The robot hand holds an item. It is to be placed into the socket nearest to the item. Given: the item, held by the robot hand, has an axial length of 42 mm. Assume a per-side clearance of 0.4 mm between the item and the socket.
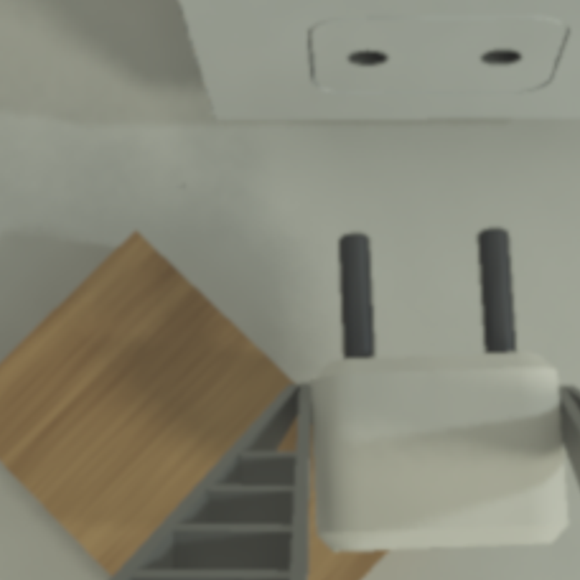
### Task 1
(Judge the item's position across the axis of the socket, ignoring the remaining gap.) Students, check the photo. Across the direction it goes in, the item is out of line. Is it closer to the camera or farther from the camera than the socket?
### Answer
Closer

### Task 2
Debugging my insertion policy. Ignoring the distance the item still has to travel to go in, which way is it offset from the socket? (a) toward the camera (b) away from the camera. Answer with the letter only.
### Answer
a

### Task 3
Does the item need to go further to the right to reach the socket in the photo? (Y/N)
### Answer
Y

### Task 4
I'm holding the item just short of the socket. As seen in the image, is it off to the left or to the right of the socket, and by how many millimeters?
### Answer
To the left, 1.8 mm

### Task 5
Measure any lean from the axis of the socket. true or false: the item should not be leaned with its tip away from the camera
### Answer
false

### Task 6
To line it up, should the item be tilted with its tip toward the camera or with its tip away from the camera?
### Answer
Tilt it 2° with its tip away from the camera.

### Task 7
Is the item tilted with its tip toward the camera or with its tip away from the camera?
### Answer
It's tilted 2° with its tip toward the camera.

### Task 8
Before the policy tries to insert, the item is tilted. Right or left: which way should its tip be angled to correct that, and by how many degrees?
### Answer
Right, 2 degrees
